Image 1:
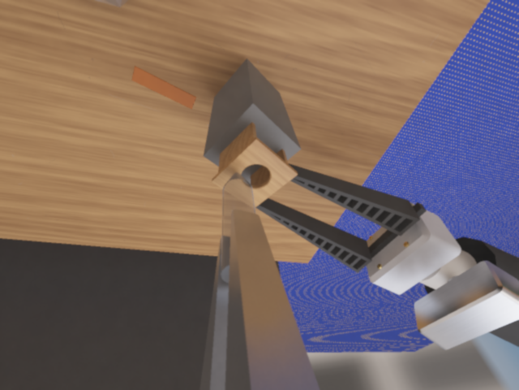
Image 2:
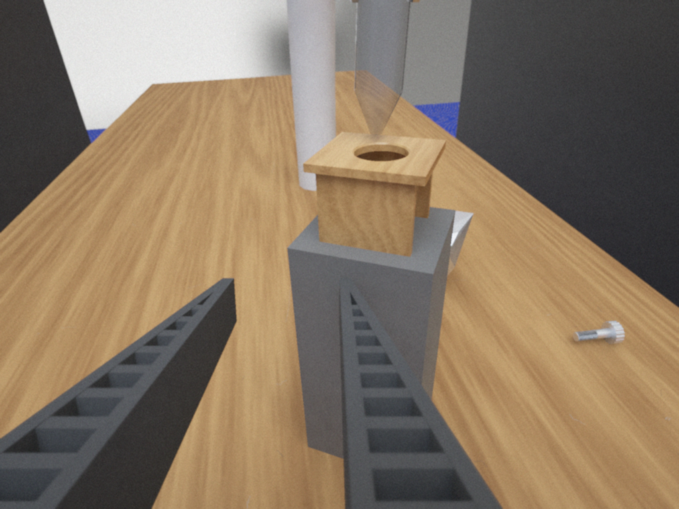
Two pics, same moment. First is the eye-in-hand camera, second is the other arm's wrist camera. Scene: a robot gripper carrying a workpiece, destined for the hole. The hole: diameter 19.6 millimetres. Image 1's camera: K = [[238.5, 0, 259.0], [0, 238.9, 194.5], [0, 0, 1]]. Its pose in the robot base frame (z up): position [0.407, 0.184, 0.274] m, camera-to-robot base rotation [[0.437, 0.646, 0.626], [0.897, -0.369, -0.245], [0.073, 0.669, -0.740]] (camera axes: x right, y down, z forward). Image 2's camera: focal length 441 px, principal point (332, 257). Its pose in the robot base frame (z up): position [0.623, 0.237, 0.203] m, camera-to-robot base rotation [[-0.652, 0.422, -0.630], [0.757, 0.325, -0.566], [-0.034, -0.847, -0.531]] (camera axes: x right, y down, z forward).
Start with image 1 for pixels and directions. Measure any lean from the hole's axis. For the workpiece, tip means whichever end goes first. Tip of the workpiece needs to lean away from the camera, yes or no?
No
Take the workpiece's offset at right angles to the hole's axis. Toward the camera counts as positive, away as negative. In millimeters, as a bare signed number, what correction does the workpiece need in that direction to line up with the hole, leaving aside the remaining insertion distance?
-4.4
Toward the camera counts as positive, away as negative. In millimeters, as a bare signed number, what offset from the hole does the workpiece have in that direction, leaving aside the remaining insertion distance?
4.4
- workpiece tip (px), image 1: (236, 175)
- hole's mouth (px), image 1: (255, 177)
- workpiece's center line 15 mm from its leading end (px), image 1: (237, 190)
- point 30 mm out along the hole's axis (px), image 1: (259, 210)
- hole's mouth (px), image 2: (381, 151)
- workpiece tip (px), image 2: (375, 133)
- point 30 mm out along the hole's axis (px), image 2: (383, 60)
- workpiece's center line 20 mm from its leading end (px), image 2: (379, 77)
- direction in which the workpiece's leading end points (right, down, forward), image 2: [0.00, 0.84, 0.55]
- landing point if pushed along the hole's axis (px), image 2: (375, 140)
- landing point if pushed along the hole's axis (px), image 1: (236, 172)
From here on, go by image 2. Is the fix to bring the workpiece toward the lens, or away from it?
Toward the lens, 12.7 mm.
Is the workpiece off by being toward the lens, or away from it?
Away from the lens, 12.7 mm.
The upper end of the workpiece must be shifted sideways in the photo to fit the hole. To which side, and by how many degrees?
Left, 2°
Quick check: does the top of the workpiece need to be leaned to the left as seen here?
Yes.
